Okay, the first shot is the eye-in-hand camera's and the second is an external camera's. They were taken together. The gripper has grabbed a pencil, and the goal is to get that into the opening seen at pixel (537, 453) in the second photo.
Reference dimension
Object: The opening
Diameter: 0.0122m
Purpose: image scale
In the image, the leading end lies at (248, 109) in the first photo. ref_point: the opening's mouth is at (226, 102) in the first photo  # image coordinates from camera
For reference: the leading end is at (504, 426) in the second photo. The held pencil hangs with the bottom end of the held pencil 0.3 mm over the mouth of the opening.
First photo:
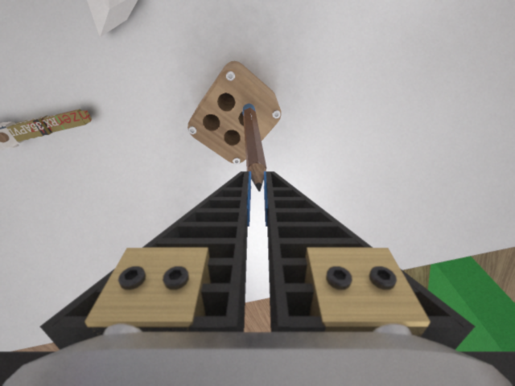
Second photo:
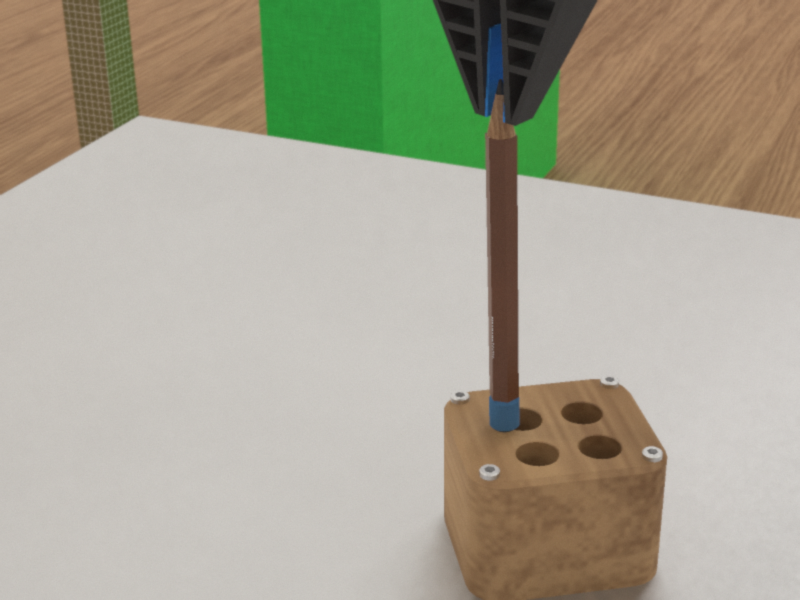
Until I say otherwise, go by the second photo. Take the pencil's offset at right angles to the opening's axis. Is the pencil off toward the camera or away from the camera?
away from the camera
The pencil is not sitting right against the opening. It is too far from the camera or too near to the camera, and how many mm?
Too far from the camera, by 12.9 mm.
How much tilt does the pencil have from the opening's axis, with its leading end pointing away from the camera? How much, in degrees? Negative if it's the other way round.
-0.9
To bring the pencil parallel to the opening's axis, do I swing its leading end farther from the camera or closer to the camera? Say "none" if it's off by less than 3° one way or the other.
none
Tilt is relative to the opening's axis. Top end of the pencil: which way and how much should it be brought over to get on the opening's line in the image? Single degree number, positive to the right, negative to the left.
1.8°
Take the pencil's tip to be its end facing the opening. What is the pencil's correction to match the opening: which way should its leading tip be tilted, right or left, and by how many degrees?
Left, 1.8 degrees
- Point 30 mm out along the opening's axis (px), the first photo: (222, 115)
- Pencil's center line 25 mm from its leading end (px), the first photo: (250, 121)
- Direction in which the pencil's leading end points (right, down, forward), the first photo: [-0.06, -0.55, 0.83]
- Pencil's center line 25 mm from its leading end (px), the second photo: (503, 350)
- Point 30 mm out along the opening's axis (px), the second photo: (540, 361)
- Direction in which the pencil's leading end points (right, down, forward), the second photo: [0.04, 0.89, 0.45]
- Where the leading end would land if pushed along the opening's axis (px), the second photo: (504, 426)
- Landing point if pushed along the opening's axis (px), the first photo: (248, 109)
